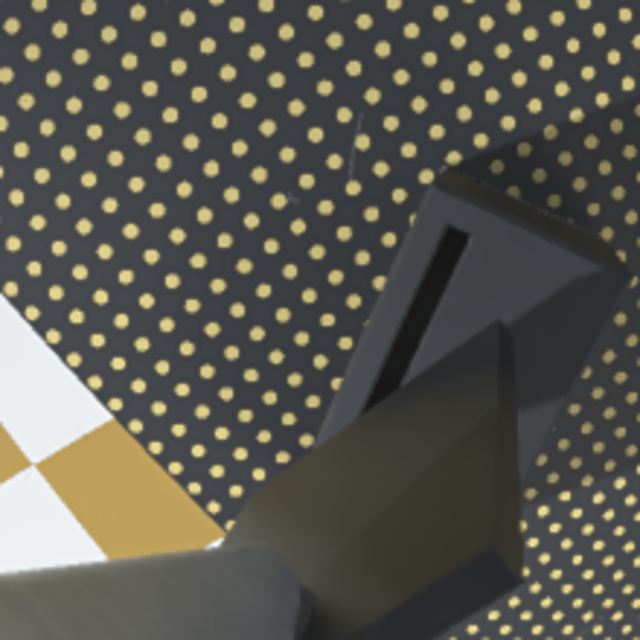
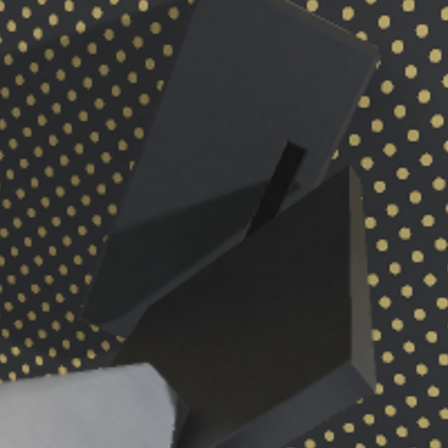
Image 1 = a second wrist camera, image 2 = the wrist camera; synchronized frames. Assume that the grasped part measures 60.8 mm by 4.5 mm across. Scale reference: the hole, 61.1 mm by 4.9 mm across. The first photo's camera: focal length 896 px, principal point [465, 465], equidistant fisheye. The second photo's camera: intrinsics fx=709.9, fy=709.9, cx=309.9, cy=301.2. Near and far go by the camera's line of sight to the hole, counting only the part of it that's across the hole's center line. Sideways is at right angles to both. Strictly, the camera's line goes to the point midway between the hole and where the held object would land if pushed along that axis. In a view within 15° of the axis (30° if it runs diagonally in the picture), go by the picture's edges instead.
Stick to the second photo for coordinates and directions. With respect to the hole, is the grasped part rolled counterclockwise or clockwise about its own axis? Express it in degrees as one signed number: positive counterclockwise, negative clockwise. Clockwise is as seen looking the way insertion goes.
-28.7
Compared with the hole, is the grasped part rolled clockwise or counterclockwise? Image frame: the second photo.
clockwise
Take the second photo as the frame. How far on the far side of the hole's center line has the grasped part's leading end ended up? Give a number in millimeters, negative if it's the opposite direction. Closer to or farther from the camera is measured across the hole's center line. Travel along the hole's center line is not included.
-7
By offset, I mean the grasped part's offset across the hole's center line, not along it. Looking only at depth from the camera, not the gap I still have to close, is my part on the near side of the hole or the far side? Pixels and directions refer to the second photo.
It's on the near side.
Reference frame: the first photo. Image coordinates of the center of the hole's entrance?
[396, 367]
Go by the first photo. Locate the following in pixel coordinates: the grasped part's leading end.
[375, 419]
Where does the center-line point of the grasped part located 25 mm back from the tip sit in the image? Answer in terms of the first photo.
[355, 466]
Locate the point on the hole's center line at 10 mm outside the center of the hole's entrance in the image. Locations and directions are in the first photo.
[389, 381]
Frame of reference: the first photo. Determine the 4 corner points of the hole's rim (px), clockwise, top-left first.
[448, 224], [471, 235], [349, 497], [329, 488]
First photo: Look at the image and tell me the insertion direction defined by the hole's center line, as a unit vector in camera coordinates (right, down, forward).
[0.04, -0.37, 0.93]
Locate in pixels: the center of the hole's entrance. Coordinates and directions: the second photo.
[246, 255]
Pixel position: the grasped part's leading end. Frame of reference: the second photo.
[249, 246]
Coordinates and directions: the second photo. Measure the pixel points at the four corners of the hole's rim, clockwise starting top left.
[287, 142], [305, 151], [211, 354], [194, 347]
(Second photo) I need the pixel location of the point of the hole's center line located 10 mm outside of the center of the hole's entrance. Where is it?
[241, 268]
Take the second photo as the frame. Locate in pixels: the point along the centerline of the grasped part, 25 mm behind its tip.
[234, 285]
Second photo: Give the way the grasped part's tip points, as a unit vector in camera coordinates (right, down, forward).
[0.05, -0.39, 0.92]
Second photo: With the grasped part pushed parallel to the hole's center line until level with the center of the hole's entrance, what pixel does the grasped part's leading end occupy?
[255, 230]
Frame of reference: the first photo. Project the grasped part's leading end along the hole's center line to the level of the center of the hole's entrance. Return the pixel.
[384, 398]
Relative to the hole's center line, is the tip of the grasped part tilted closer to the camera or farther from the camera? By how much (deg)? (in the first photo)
0.7° farther
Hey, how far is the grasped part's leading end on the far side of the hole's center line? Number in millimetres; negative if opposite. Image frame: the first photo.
7
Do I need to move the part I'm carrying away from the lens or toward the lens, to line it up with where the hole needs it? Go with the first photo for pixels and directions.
I need to move it toward the lens.
